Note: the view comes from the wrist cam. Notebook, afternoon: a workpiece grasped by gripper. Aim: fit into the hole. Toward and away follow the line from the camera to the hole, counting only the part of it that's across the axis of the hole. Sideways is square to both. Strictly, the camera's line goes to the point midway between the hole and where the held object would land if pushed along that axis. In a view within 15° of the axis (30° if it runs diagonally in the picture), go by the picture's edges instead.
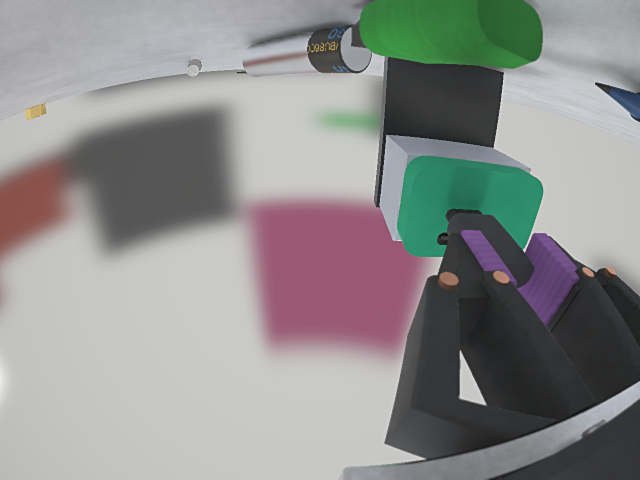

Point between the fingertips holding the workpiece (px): (497, 258)
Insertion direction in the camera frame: [0.02, -0.51, 0.86]
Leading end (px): (463, 215)
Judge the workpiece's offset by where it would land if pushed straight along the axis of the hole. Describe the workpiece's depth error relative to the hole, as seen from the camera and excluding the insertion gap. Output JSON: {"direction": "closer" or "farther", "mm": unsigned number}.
{"direction": "closer", "mm": 8.5}
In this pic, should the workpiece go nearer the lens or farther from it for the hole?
Farther
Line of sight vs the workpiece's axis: 39.2 degrees
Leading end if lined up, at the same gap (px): (456, 240)
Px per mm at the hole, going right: 2.1
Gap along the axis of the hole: 0.0014 m
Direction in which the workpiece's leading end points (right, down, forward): [0.01, -0.56, 0.83]
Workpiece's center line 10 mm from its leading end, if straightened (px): (473, 225)
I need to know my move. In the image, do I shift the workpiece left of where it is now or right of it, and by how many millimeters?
Left of it, 9.9 mm
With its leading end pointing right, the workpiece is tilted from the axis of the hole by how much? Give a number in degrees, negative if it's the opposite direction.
+2.1
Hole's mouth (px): (455, 239)
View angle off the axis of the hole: 38.6 degrees
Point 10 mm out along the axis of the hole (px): (463, 250)
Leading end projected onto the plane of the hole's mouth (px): (462, 213)
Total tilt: 3.7 degrees
